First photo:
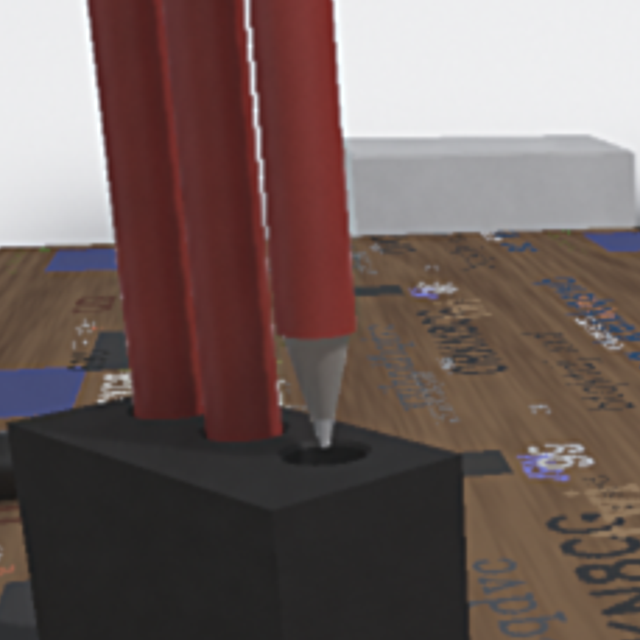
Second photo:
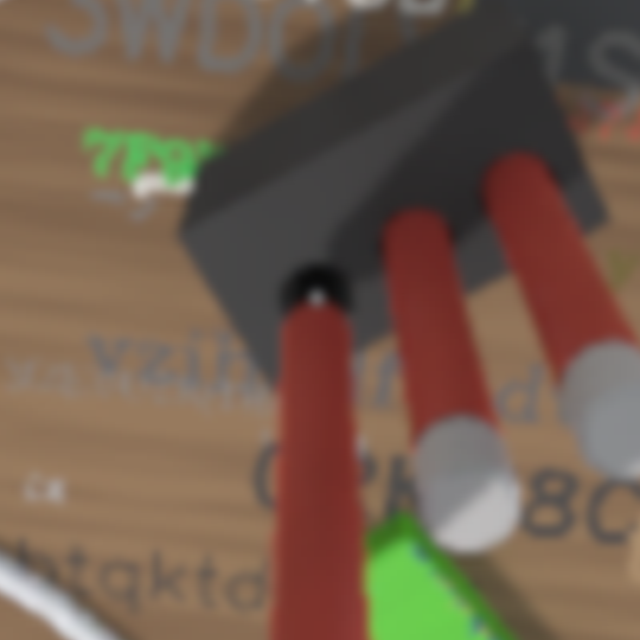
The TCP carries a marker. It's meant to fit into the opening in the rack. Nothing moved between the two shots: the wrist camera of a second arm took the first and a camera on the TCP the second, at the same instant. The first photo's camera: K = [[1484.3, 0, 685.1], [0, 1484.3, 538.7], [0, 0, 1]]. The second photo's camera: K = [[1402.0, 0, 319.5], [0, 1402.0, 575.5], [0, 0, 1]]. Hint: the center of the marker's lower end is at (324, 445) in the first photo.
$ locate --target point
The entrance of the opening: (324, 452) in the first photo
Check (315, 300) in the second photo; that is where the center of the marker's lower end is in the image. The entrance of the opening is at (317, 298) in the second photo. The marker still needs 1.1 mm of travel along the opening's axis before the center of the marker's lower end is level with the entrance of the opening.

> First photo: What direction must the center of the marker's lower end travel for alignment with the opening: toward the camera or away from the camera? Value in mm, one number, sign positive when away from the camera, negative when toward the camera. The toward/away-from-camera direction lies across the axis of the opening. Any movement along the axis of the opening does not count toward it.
0.3
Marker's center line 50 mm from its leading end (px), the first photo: (297, 90)
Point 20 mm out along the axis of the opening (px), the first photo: (314, 317)
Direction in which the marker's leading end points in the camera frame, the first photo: [-0.01, 0.94, 0.34]
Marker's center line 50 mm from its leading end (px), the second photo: (317, 419)
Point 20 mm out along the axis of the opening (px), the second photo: (317, 340)
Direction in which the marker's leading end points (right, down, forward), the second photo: [-0.01, -0.51, 0.86]
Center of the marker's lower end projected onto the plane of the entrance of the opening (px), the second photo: (315, 298)
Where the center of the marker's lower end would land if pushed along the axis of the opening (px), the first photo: (325, 452)
